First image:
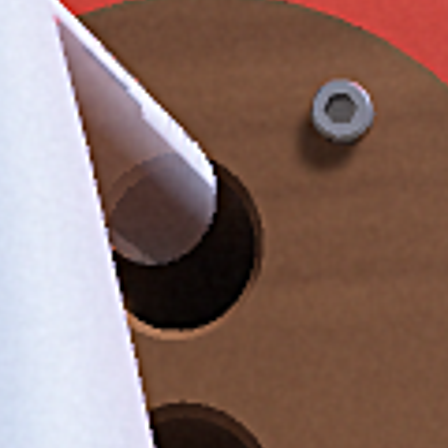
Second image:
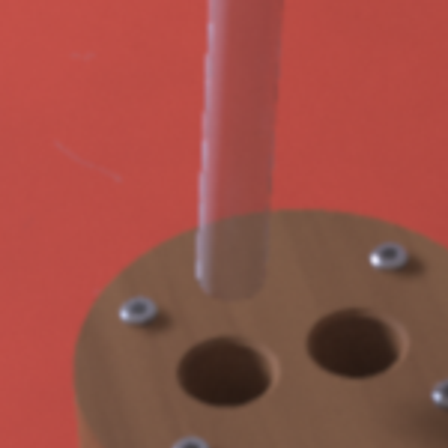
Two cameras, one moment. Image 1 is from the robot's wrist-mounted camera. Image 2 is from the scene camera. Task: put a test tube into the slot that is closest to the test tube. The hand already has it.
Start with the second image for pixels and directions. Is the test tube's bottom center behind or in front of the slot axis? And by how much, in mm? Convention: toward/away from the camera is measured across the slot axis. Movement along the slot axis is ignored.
Behind, 3 mm
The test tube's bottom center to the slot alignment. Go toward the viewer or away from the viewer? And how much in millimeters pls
Toward, 3 mm
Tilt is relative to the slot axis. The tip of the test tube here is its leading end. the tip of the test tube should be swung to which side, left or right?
right
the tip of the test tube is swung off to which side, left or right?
left
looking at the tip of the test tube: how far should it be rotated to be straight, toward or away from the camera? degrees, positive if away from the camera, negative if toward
-3°
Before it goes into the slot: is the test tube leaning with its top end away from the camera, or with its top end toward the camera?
toward
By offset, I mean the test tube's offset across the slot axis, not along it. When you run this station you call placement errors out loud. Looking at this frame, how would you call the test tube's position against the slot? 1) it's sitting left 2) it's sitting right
2
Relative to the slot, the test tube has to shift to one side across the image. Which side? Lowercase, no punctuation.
left
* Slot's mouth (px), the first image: [175, 242]
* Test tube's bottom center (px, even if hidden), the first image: [157, 198]
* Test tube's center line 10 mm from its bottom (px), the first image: [115, 160]
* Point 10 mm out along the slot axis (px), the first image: [146, 201]
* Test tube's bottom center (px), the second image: [231, 279]
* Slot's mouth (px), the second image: [228, 371]
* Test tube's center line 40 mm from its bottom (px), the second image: [243, 72]
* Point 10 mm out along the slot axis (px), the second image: [224, 321]
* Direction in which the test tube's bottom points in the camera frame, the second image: [-0.03, 0.79, 0.61]
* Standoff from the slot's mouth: 16 mm
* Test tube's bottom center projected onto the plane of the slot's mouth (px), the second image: [236, 358]
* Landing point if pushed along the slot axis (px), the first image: [202, 263]
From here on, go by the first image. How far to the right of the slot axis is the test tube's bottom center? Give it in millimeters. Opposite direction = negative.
2
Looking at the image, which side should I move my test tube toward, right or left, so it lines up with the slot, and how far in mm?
Left, 2 mm
